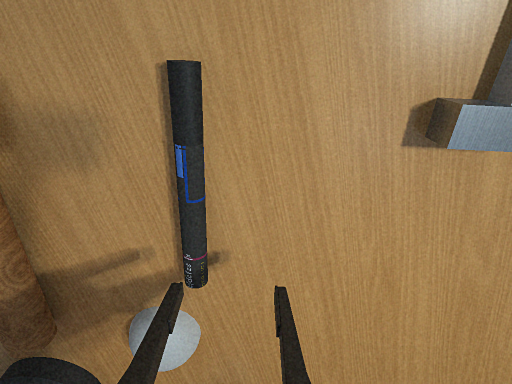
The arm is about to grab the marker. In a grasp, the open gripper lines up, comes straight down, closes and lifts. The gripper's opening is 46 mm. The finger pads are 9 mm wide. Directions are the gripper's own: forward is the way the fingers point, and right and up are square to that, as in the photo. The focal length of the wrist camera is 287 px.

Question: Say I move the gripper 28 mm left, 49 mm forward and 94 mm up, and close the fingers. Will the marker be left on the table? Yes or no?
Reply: No

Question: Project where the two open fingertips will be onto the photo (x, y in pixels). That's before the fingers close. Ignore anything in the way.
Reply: [137, 78] and [228, 82]

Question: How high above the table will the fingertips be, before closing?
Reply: 4 mm
